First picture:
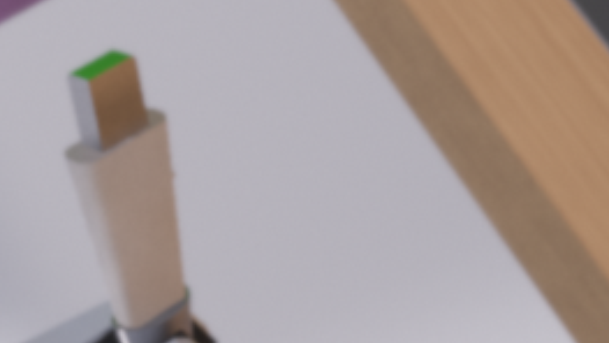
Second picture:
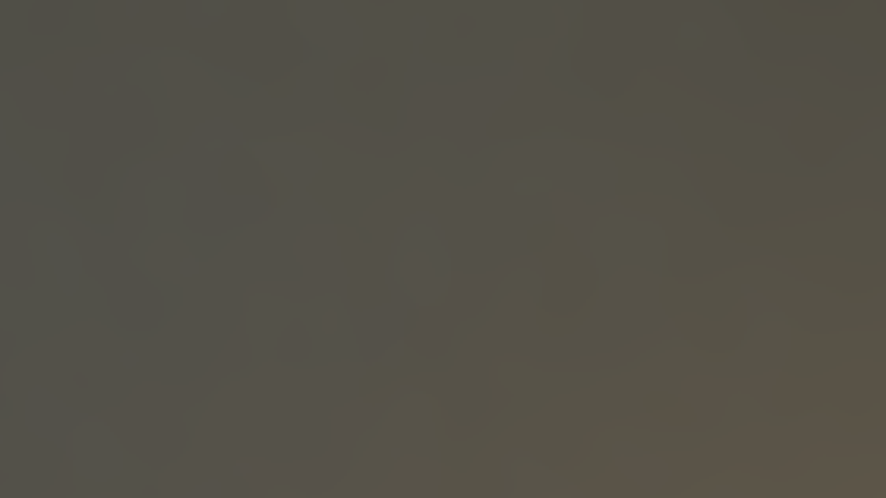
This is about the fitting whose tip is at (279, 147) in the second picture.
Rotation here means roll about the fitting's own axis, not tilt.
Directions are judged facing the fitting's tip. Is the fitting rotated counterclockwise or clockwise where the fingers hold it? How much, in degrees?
Counterclockwise, 30°
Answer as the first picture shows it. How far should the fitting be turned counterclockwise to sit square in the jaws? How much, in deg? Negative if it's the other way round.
-30
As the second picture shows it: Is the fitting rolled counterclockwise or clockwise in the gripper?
Clockwise
